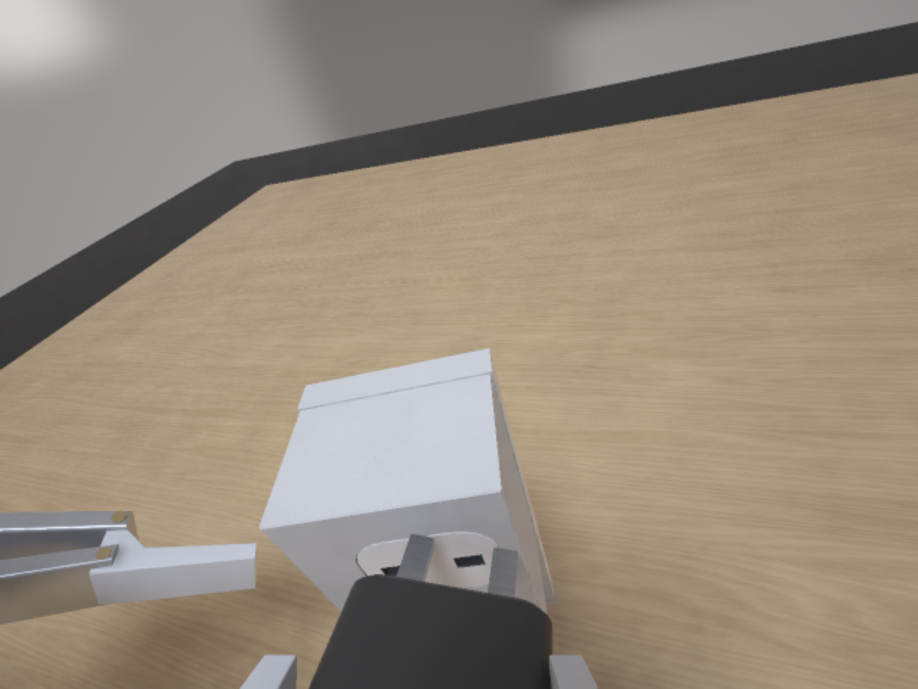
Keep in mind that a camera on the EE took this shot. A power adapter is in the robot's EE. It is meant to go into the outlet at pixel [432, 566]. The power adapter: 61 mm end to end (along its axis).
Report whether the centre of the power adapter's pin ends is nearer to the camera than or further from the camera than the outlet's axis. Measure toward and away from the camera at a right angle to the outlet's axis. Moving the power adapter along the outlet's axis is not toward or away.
Nearer
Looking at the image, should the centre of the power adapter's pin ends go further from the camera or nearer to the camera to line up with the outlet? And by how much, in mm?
Further, 17.1 mm
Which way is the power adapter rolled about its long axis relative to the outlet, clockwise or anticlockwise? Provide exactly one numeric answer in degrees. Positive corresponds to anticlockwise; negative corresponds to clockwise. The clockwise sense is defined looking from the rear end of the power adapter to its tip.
-14.0
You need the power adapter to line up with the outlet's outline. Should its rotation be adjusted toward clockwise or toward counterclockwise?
It should be adjusted toward counterclockwise.
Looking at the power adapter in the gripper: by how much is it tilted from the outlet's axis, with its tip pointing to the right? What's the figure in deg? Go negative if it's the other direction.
11.2
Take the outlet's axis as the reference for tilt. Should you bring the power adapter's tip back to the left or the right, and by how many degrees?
The left, 11.2°
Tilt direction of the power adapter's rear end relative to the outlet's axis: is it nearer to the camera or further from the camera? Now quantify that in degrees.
Nearer, 12.3 degrees
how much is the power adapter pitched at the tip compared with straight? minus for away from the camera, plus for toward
-12.3°
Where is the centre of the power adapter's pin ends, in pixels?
(463,546)
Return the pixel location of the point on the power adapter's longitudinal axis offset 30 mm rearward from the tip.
(438,666)
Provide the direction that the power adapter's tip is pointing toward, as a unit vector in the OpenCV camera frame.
[0.18, -0.43, 0.89]
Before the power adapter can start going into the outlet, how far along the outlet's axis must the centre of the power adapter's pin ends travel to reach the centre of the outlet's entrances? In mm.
3.0 mm
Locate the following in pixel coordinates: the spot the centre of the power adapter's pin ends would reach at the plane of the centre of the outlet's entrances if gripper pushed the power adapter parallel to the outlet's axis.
(463,535)
